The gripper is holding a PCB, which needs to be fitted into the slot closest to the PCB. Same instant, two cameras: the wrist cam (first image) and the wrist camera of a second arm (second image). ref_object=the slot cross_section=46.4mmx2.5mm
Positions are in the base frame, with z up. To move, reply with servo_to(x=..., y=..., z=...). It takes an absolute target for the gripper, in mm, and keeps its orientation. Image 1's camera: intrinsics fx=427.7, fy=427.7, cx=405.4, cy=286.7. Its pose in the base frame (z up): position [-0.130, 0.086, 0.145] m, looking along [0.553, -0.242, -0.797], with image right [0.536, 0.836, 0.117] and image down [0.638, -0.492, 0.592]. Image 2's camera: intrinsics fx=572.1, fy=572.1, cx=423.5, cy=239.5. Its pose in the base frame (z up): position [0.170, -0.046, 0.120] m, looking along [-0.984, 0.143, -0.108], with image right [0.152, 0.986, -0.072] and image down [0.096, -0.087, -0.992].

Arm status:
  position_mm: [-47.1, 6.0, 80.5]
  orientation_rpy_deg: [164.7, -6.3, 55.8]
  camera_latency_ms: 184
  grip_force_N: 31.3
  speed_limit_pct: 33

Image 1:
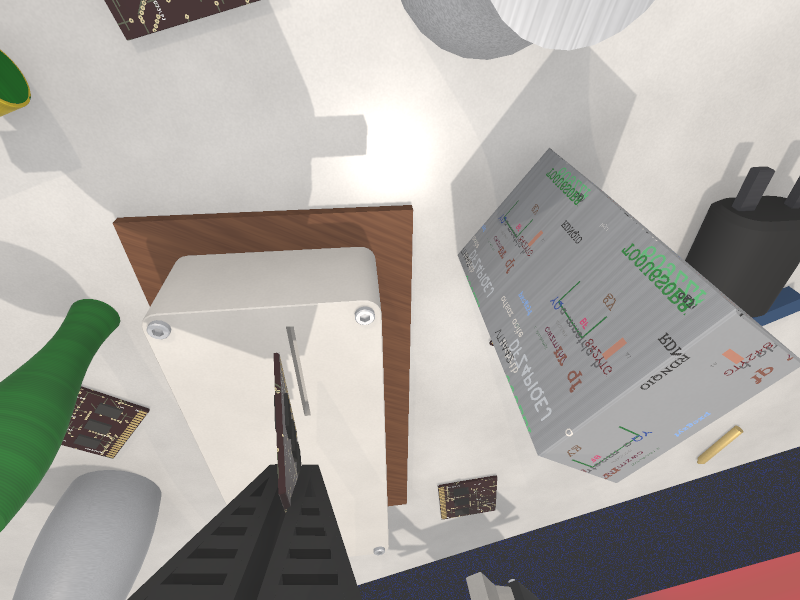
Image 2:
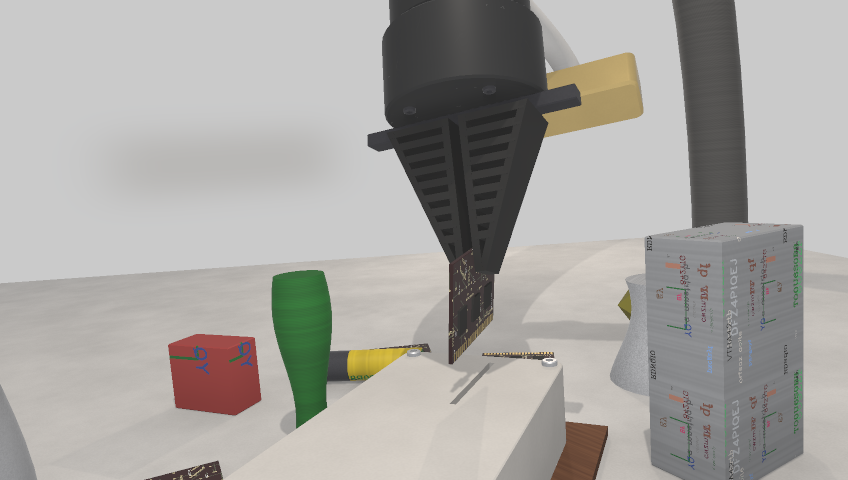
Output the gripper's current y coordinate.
6.0

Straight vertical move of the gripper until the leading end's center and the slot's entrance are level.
servo_to(x=-47.1, y=6.0, z=65.7)
